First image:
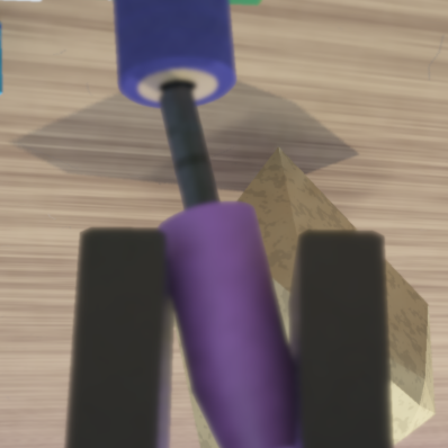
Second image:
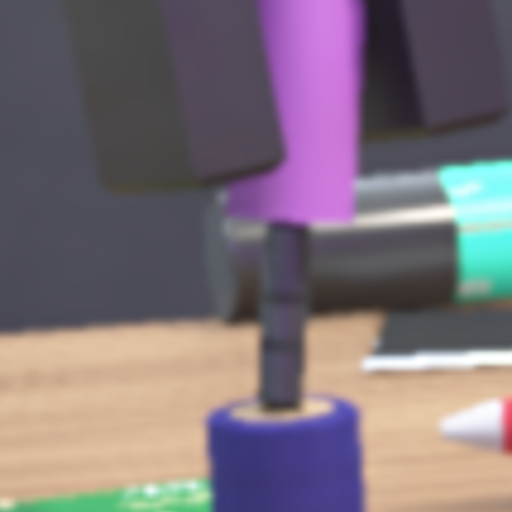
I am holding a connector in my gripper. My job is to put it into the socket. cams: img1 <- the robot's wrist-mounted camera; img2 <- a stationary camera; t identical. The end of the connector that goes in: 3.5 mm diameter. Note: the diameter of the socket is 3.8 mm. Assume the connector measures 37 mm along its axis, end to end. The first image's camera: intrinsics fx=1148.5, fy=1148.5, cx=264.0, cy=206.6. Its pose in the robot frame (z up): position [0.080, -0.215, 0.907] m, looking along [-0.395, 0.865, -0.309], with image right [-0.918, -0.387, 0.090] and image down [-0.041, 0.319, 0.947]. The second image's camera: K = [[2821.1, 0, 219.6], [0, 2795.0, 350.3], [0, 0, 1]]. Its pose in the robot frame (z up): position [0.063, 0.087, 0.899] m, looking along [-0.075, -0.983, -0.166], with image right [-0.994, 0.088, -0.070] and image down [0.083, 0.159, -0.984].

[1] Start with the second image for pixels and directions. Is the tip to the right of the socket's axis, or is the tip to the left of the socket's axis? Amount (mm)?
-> 0.1 mm left
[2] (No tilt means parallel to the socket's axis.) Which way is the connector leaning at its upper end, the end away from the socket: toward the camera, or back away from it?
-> Back away from it
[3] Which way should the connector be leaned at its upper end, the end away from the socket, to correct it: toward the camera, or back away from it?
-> Toward the camera
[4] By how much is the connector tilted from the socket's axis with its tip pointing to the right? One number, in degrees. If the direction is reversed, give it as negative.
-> -7
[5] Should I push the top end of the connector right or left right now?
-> Left
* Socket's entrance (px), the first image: (177, 86)
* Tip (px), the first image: (174, 91)
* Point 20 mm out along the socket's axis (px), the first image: (192, 283)
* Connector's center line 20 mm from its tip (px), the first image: (220, 281)
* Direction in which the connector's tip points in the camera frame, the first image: [-0.24, -0.91, 0.33]
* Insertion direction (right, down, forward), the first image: [-0.09, -0.95, 0.31]
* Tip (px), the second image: (279, 406)
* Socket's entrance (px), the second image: (281, 409)
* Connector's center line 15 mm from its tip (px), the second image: (289, 206)
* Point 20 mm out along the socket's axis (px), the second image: (263, 144)
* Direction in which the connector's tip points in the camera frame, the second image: [-0.05, 1.00, 0.07]
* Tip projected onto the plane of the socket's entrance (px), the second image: (280, 411)
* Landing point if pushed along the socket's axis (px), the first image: (174, 88)
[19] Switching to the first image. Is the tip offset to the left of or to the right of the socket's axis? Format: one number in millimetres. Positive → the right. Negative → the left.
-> -0.3
